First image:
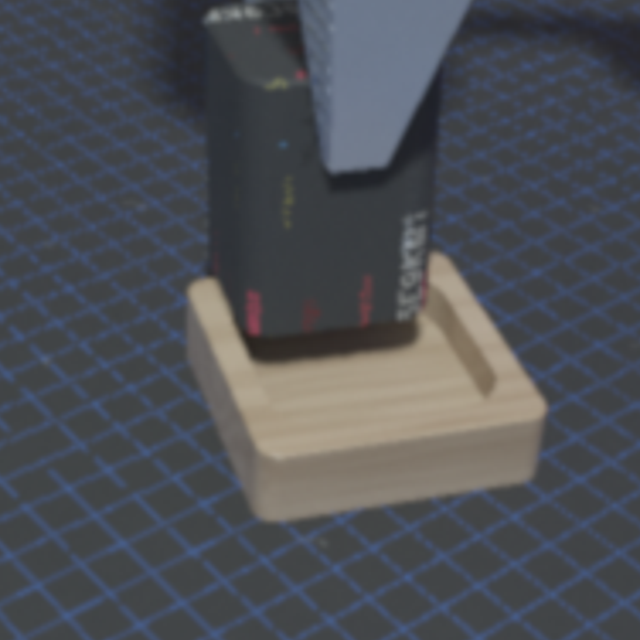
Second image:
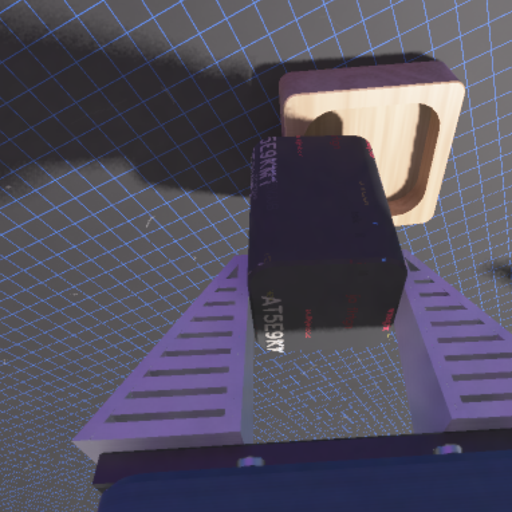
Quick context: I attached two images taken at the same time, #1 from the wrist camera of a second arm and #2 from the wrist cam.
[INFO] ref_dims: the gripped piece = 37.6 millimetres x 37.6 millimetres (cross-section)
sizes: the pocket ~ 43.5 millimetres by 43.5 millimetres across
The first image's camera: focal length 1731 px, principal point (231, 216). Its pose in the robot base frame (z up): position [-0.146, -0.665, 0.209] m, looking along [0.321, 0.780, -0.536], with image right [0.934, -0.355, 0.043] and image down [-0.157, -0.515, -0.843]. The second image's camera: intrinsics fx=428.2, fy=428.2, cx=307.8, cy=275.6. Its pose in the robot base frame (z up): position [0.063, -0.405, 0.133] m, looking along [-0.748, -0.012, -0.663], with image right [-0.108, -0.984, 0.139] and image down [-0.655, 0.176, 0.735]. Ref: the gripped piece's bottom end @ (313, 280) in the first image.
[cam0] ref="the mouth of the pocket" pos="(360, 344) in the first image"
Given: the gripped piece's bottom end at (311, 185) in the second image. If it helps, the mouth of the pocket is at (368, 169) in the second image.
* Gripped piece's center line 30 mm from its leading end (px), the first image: (317, 143)
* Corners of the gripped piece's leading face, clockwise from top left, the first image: (203, 247), (372, 227), (431, 316), (247, 340)
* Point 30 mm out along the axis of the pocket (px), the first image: (374, 209)
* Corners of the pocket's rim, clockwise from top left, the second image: (302, 112), (446, 100), (420, 213), (305, 225)
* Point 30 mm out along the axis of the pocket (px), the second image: (393, 228)
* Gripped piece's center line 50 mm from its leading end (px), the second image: (325, 306)
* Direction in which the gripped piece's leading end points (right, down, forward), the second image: [-0.07, -0.76, 0.65]
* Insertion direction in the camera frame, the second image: [-0.14, -0.74, 0.66]
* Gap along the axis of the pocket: 1.8 mm
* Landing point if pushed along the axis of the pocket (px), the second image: (310, 182)
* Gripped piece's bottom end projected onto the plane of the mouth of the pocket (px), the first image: (313, 288)
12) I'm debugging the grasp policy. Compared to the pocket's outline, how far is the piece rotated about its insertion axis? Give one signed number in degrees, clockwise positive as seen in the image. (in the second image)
2°
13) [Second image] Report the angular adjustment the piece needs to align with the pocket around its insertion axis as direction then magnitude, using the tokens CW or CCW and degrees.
CCW 2
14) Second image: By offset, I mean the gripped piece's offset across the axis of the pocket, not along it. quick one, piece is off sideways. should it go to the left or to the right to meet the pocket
to the right
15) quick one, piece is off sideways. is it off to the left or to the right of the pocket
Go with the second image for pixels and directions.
to the left
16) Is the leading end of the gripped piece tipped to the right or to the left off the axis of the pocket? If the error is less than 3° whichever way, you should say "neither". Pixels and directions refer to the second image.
Right
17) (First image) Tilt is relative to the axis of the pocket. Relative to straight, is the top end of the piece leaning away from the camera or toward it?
It leans 4 degrees away from the camera.
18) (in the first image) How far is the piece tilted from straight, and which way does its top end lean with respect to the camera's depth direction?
4 degrees, top end away from the camera
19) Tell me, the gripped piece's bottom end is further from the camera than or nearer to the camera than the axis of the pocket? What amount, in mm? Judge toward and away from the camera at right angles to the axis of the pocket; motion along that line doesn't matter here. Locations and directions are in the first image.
Further, 17.2 mm
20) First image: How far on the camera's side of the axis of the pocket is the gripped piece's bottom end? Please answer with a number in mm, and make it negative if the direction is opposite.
-17.2
